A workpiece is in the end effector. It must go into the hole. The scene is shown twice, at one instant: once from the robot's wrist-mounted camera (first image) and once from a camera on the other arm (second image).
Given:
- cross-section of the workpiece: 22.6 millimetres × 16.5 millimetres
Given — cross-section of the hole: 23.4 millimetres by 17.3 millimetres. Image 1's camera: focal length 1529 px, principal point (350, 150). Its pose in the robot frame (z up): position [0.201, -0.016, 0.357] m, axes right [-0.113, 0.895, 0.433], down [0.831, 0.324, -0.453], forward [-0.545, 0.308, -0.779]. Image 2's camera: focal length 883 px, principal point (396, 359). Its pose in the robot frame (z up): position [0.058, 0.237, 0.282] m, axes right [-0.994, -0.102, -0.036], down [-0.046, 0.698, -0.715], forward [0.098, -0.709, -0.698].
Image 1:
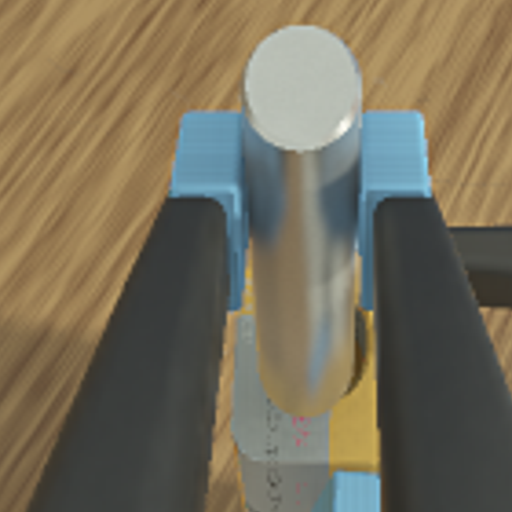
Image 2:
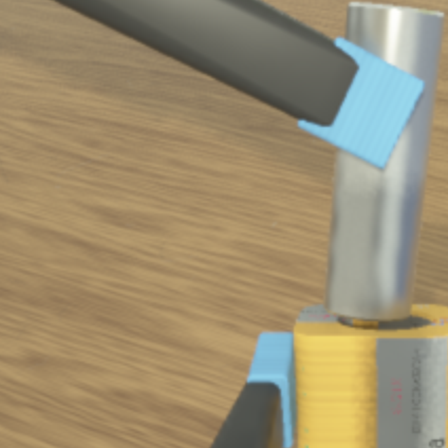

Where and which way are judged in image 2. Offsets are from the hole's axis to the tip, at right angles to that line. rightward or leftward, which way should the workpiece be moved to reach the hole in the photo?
rightward

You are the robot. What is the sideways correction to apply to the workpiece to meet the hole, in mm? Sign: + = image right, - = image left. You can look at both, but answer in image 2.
+5 mm

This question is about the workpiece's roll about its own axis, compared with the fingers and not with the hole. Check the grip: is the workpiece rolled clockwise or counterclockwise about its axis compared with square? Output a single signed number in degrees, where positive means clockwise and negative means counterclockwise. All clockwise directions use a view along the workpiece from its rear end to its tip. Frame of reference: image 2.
0

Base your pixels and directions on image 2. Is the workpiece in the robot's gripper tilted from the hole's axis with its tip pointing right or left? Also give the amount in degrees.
left, 6°

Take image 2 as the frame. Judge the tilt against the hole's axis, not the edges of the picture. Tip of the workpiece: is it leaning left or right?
Left.

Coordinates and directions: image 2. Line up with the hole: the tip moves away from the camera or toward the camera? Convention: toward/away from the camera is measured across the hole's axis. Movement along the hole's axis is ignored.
toward

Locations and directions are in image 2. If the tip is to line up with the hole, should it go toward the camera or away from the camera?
toward

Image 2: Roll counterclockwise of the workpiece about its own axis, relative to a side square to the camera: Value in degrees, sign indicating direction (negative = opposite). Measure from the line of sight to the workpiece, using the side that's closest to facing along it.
0
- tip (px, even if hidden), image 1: (305, 361)
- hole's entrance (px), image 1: (318, 337)
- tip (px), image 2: (366, 312)
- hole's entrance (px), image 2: (386, 319)
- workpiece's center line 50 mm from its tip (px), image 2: (386, 110)
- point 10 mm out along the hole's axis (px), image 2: (386, 280)
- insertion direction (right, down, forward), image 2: [0.00, 0.95, 0.32]
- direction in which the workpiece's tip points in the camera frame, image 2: [-0.11, 0.94, 0.33]
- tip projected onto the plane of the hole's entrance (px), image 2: (366, 317)
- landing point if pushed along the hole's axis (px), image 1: (306, 364)
